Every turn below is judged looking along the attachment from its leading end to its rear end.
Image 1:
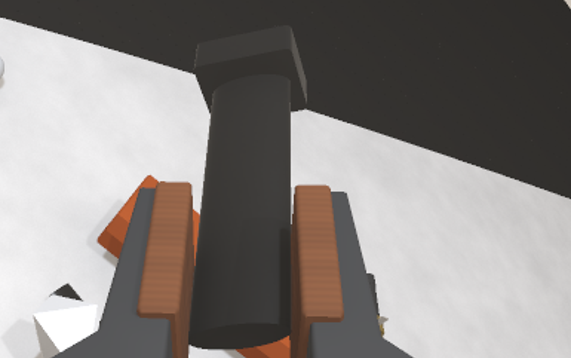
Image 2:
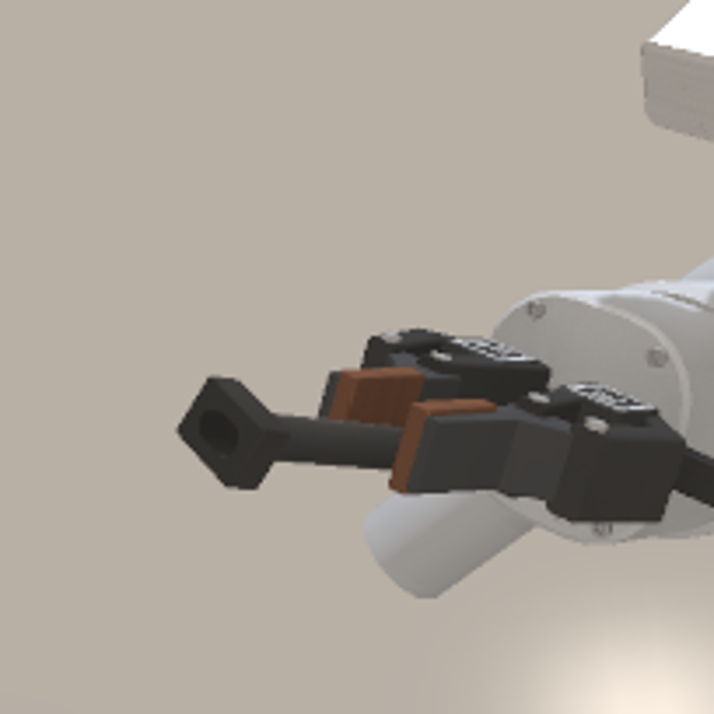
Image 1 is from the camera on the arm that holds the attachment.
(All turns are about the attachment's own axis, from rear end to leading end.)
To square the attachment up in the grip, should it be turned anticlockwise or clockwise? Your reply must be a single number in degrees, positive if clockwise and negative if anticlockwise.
-16
